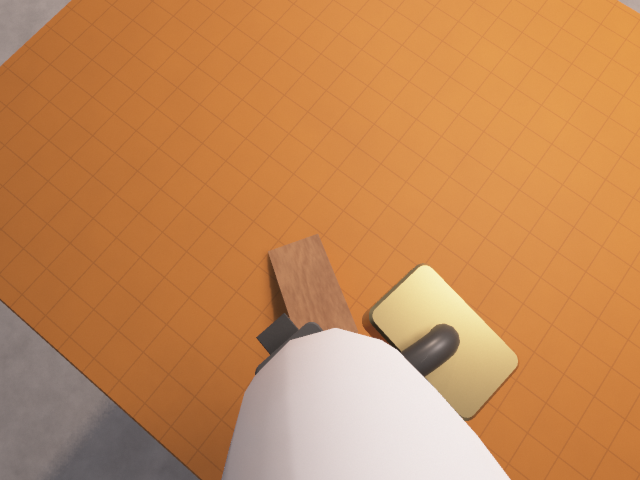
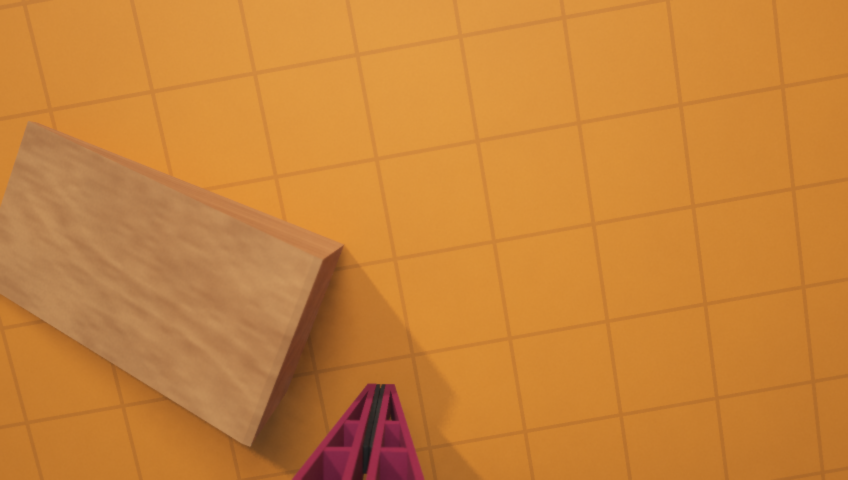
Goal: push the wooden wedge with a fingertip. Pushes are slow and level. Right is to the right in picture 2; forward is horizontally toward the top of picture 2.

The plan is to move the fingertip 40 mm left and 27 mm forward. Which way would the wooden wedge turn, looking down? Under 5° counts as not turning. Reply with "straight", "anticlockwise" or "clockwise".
straight
